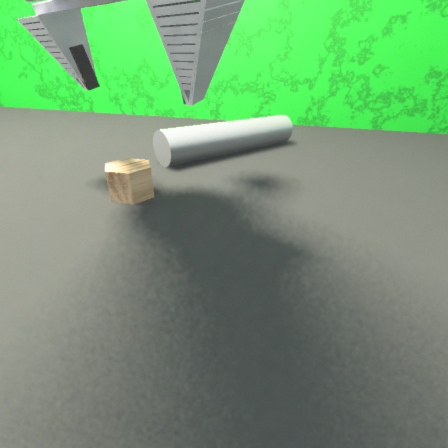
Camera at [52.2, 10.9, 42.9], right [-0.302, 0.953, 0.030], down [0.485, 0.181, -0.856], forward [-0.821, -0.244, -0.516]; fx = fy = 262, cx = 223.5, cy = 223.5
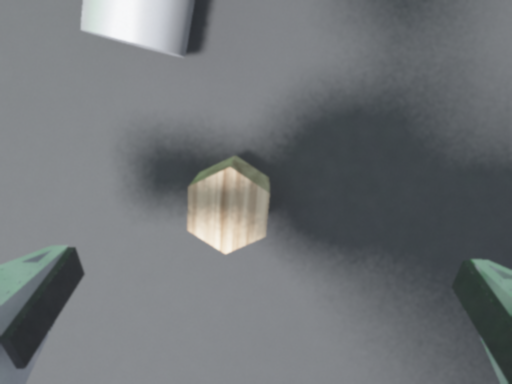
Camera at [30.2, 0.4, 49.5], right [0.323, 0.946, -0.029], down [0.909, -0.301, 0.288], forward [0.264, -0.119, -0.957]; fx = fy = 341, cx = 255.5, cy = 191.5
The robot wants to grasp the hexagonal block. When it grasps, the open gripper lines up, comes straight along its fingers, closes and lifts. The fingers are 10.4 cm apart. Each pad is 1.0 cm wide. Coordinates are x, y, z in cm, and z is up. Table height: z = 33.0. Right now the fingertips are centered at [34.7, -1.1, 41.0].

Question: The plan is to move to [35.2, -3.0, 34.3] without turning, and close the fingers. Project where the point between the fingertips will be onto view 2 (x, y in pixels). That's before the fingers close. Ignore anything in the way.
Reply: [230, 215]

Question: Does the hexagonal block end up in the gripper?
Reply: Yes.
